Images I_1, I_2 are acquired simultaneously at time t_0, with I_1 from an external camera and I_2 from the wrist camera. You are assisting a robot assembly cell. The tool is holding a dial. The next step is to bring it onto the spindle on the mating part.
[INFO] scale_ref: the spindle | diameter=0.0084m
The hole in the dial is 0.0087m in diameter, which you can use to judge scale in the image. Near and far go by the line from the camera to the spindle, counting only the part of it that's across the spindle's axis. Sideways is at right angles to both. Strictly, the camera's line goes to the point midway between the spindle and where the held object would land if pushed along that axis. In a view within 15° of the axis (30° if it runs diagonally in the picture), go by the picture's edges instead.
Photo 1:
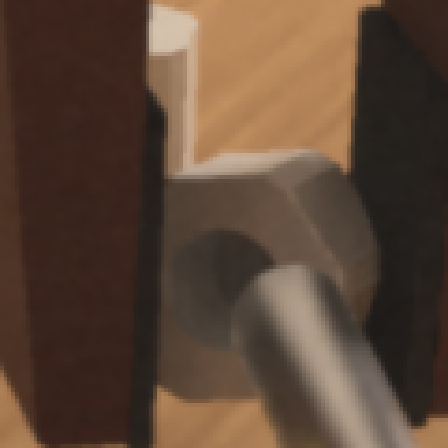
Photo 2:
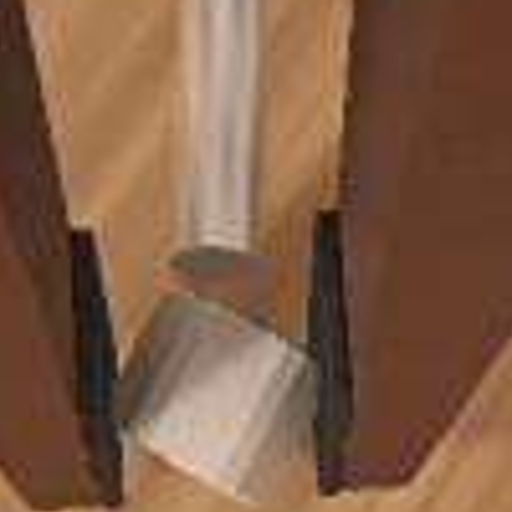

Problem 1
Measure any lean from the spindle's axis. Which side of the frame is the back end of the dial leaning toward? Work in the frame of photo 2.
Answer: Left

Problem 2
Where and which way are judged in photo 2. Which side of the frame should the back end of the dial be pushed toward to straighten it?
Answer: Right

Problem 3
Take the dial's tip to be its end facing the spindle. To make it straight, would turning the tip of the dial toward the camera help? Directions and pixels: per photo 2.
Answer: No

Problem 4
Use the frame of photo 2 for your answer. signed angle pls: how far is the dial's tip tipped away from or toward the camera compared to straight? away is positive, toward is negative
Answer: -14°

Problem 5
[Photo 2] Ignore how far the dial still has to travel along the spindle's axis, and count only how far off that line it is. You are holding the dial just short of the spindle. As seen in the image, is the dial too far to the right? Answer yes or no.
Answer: Yes

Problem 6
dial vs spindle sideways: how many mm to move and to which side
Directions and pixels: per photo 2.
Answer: 3.6 mm, left
